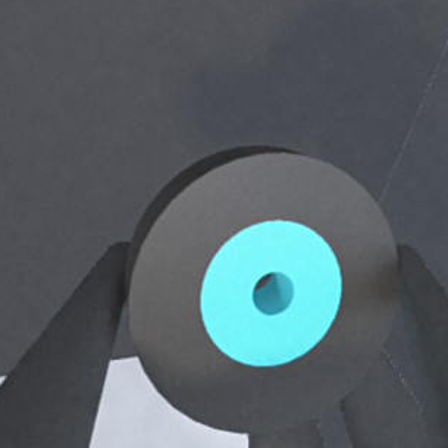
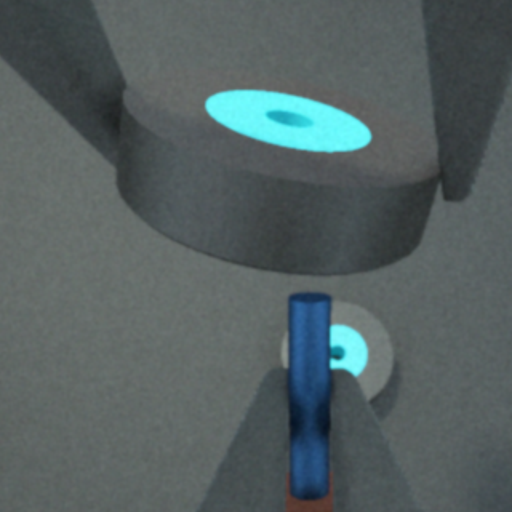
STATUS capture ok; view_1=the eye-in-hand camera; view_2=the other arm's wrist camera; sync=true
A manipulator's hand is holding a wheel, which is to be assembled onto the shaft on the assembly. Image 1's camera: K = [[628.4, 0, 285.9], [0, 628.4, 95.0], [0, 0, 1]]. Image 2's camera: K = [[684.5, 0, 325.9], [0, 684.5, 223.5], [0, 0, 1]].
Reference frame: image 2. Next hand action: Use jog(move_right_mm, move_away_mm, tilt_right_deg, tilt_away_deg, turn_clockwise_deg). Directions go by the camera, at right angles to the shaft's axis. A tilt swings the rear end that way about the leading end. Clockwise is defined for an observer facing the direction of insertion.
jog(5.2, -0.6, -11, 17, 0)
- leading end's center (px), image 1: [253, 270]
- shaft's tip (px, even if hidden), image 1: [280, 257]
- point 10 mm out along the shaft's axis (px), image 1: [282, 261]
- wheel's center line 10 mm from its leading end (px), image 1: [269, 289]
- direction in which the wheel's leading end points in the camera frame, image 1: [-0.31, -0.03, 0.95]
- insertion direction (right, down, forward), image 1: [-0.04, 0.19, 0.98]
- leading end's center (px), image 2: [273, 197]
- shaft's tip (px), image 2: [309, 297]
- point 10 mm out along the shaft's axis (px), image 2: [310, 229]
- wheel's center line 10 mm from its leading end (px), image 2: [286, 132]
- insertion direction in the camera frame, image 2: [-0.01, 0.99, 0.16]
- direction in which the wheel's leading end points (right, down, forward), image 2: [-0.21, 0.88, 0.42]
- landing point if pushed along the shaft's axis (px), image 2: [274, 296]
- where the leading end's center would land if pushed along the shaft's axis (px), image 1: [254, 264]

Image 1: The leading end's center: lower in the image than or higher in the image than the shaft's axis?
lower

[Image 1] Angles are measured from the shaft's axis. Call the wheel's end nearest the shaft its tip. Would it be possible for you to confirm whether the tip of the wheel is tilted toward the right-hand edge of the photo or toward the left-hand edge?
It is tilted toward the left-hand edge.
